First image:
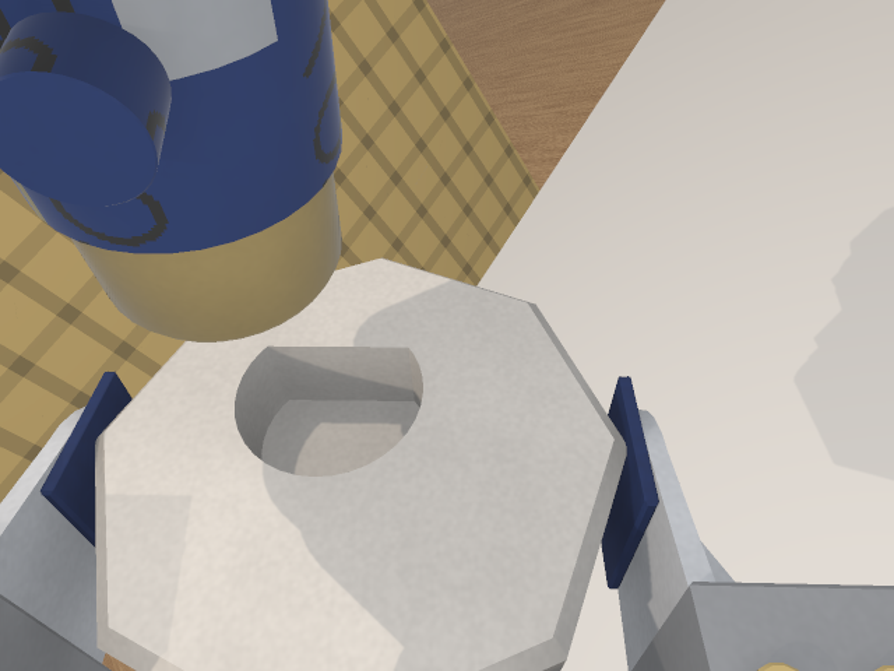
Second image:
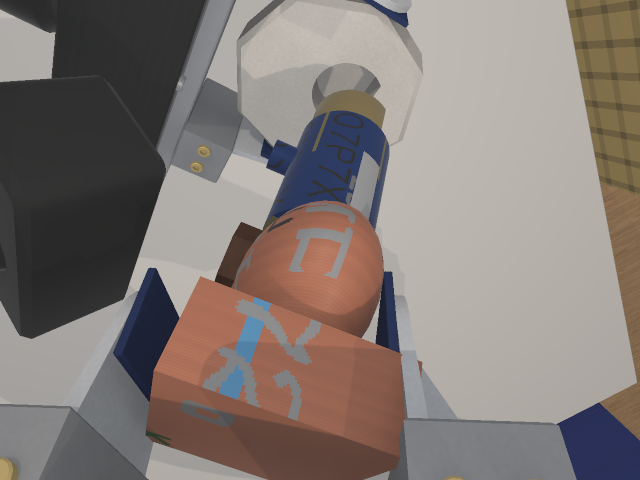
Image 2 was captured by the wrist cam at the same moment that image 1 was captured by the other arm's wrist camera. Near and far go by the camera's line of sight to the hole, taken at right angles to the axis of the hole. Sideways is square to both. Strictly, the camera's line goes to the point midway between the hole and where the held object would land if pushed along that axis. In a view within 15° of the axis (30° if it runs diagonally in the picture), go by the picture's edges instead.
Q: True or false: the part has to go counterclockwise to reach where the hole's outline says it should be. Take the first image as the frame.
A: False.
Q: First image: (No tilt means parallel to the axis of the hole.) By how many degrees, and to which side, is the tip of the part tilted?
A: 2° to the left
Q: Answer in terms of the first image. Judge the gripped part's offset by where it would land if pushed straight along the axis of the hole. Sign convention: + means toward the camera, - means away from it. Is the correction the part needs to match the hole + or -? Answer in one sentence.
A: The correction is +.
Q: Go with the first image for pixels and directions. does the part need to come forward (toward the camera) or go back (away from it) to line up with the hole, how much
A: forward, 2.7 mm
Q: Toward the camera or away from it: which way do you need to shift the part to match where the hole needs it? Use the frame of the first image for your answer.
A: Toward
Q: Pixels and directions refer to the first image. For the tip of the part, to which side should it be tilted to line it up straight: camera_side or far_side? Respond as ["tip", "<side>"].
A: ["tip", "camera_side"]
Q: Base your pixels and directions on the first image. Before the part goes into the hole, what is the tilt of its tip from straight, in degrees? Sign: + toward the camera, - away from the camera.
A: -5°
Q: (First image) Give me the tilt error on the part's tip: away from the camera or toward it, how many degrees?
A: Away from the camera, 5°
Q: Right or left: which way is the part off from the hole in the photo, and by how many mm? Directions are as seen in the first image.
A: Left, 4.9 mm
